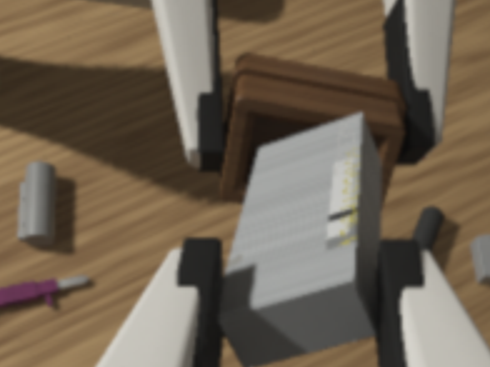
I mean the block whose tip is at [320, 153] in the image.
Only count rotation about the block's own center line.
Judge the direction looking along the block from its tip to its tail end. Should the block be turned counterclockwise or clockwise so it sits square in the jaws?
Counterclockwise
